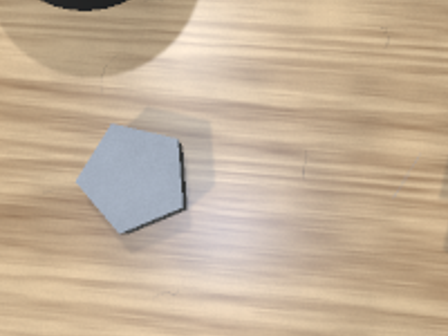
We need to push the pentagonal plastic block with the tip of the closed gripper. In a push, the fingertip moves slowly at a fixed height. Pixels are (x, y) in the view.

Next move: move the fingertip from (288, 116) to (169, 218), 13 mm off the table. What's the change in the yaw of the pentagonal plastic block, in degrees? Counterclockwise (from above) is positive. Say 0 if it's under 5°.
-29
